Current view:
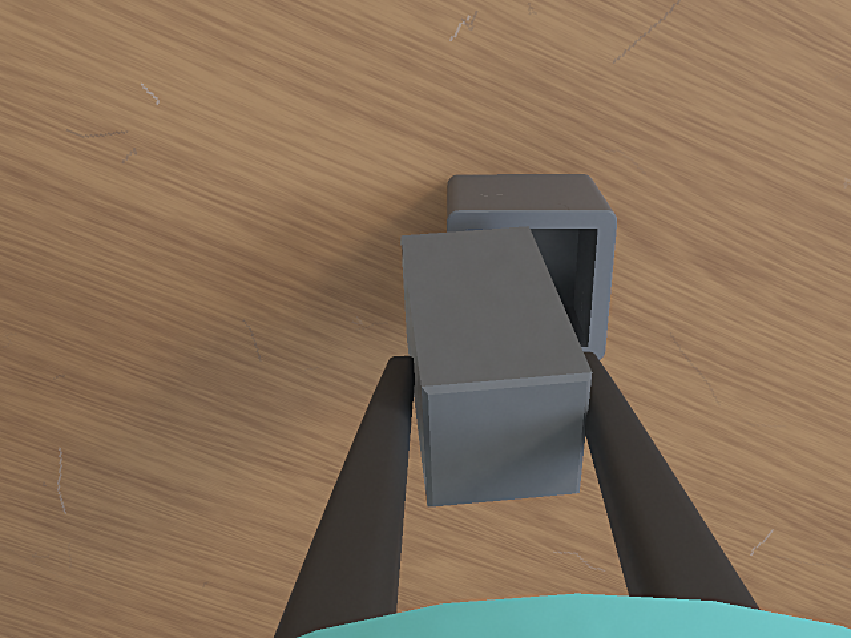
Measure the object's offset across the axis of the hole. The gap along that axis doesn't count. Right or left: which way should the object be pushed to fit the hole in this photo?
It should be pushed to the right.
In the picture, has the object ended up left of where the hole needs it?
Yes
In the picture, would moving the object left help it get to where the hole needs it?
No
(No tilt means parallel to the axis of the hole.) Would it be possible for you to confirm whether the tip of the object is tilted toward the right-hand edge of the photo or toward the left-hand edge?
It is tilted toward the left-hand edge.
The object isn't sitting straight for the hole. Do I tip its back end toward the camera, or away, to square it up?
Toward
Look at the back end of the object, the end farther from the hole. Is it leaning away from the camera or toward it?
Away
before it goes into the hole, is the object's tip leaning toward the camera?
yes
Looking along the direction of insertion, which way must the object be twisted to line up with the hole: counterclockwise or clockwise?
clockwise
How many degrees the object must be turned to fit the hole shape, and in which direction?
1.6° clockwise
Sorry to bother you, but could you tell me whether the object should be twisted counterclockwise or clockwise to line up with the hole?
Clockwise
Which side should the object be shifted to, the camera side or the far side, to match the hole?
The far side, 8.0 mm.
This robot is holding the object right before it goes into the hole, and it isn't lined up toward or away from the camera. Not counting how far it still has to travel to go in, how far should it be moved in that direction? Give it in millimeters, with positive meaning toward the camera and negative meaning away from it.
-8.0 mm
